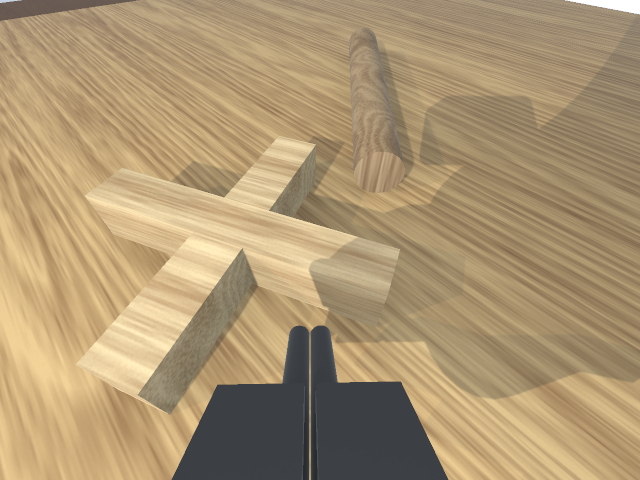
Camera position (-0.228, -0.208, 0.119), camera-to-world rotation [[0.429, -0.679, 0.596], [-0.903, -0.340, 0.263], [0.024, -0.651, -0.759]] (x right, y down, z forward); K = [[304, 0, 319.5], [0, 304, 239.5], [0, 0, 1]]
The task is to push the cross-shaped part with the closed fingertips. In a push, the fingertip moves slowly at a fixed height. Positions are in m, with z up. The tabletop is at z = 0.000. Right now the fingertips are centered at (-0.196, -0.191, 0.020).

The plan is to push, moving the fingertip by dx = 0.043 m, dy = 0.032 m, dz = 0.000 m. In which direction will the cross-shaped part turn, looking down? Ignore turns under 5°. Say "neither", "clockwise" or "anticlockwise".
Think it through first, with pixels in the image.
The push goes from (309, 351) to (288, 231).
In the image, it goes mostly up.
The center of mass is at (238, 240). Projected to the push's height, it's at (235, 229).
The push's line passes right of the center of mass.
Pushing up, right of the center of mass, turns it counterclockwise.
Answer: anticlockwise
